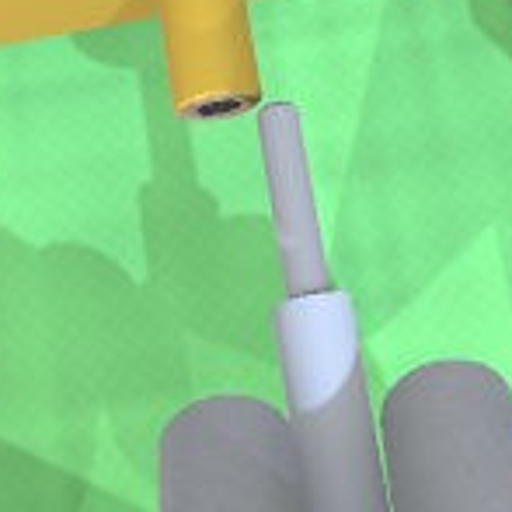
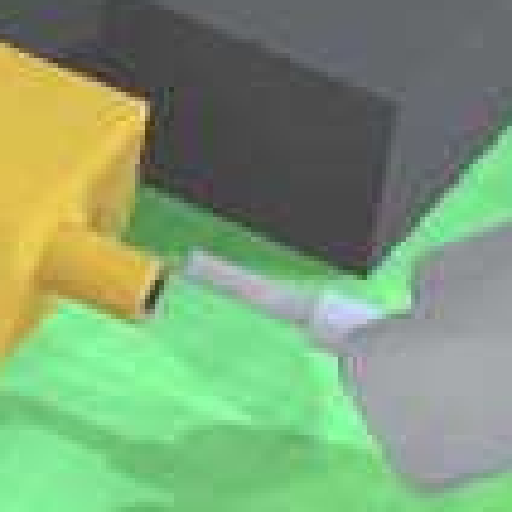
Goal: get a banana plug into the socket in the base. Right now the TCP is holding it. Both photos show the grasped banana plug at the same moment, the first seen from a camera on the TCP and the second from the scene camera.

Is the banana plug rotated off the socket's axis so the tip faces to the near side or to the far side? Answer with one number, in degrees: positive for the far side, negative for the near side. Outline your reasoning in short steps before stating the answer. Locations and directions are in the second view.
If it were straight, the banana plug would be seen about 73° from end-on
It's seen about 73° from end-on
Its rear end leans 73 - 73 = 0°
=> 0
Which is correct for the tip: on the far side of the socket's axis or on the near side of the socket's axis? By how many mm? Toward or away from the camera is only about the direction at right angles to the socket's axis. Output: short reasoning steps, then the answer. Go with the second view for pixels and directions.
The second view: tip at [186, 263], socket at [153, 295]
The first view: tip at [275, 105], socket at [218, 107]
Let g be the gap along the axis, d the offset away from the second view's camera, and s the offset downward in the second view
s ≈ -5.1 mm
In the second view it looks 2.2 mm out along the axis: 0.96 g + 0.3 d = 2.2
In the first view it looks 5.2 mm across the axis (right is positive): 0.8 d - 0.59 s = 5.2
Solving: g = 1.4 mm, d = 2.7 mm
=> 2.7 mm to the far side
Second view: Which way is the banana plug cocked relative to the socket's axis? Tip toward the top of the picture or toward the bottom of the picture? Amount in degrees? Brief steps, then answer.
Tip at [186, 263]
10 mm back along its center line: [259, 293]
If it were straight, that would be at [259, 293]
The difference has a component of 0.0 px toward the top of the picture
At about 8.27 px/mm, that's 0.0 / 8.27 = 0.0 mm
Its rear end leans asin(0.0 / 10) = 0° that way
=> 0°
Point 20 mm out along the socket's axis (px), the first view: [253, 321]
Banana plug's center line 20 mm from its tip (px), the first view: [314, 324]
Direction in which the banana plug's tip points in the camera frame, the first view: [-0.17, -0.91, 0.38]
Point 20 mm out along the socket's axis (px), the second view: [301, 356]
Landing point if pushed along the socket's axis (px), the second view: [175, 258]
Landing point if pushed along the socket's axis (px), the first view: [272, 90]
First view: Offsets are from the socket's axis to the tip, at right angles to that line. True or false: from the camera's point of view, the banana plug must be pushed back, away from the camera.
True
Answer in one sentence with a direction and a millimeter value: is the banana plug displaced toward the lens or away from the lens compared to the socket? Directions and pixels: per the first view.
It is displaced 2.4 mm toward the lens.
